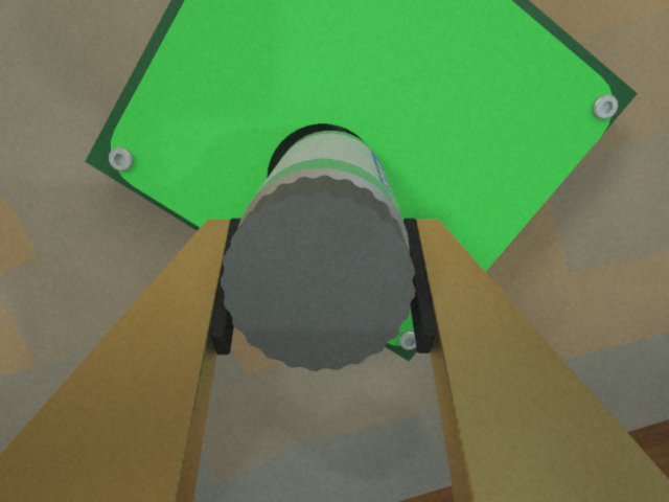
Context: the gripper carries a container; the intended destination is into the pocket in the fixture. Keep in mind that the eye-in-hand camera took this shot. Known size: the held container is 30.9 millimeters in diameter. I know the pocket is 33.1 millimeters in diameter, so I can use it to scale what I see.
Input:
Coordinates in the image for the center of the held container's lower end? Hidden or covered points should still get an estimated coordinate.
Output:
[330, 185]
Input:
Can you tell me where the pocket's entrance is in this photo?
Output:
[323, 181]
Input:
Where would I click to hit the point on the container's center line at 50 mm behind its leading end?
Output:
[323, 243]
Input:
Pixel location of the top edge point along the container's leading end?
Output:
[330, 137]
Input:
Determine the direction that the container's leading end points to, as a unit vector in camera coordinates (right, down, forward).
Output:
[0.03, -0.34, 0.94]
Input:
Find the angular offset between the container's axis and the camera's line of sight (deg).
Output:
13 degrees
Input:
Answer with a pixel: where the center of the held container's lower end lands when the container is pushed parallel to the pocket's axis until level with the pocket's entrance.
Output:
[330, 181]
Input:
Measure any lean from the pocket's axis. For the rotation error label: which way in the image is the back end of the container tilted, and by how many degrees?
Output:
Left, 2°
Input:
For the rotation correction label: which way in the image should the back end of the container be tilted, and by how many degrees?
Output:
Right, 2°
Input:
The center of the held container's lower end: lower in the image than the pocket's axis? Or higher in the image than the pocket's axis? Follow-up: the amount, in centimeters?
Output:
lower, 0.01 cm
